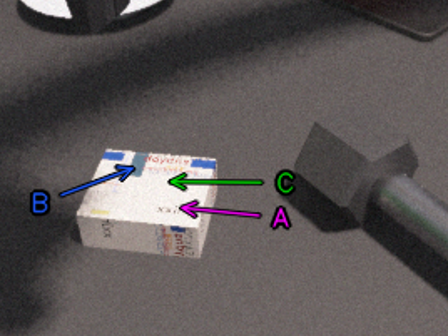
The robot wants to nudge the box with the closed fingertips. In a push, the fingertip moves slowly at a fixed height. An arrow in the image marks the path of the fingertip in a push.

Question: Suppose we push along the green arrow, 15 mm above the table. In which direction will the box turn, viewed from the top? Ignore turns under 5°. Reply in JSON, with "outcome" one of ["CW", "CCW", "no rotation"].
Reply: {"outcome": "CCW"}
